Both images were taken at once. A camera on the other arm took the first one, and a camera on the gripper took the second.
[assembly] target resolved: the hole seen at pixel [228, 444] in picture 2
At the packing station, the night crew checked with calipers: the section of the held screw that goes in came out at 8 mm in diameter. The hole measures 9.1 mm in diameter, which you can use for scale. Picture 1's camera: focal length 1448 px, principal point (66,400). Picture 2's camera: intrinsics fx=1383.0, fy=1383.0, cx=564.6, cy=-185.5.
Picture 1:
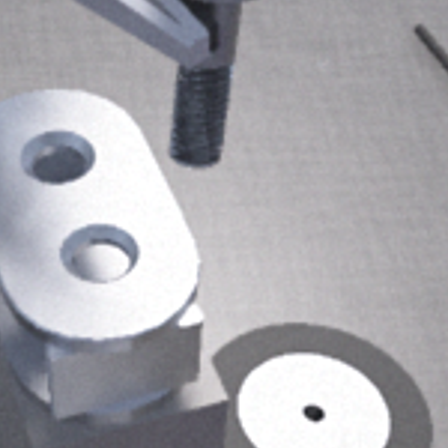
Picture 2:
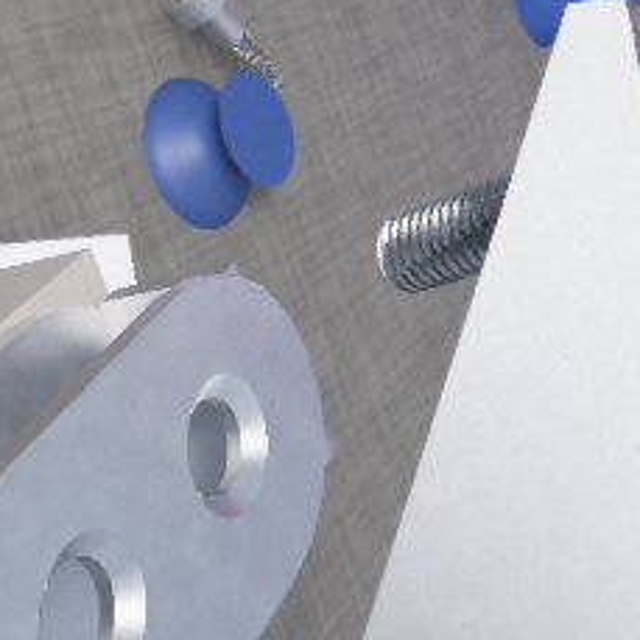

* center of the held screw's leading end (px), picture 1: (194,155)
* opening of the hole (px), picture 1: (100,252)
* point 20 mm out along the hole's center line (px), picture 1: (98,161)
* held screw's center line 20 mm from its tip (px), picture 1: (210,27)
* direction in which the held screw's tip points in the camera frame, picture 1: [-0.05, 0.76, 0.65]
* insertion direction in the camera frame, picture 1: [0.03, 0.59, 0.81]
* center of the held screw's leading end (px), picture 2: (402,251)
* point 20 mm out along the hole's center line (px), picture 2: (410,411)
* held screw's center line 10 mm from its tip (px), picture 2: (483,227)
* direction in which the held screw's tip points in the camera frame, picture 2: [-0.79, 0.38, 0.49]
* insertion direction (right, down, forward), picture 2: [-0.91, 0.28, 0.30]
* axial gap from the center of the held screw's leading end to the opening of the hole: 21.9 mm
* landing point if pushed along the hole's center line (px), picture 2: (209,293)
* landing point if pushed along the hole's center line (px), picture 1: (189,256)
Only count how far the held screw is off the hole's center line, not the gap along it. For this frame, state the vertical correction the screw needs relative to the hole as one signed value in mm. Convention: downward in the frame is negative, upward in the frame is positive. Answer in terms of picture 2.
-14.0 mm
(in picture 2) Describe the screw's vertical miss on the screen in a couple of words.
Too far up
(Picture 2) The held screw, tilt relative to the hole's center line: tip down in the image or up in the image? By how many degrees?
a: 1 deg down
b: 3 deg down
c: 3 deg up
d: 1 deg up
b
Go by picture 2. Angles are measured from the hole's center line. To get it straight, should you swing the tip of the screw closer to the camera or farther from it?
closer
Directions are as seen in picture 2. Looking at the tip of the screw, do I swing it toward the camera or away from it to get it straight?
Toward
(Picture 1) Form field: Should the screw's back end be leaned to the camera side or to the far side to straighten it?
The back end should be leaned 13° to the camera side.
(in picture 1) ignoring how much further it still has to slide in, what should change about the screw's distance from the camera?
make it farther
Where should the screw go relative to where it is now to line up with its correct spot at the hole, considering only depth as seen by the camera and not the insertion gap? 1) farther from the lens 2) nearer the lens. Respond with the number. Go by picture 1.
1
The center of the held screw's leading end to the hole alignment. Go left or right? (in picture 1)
left
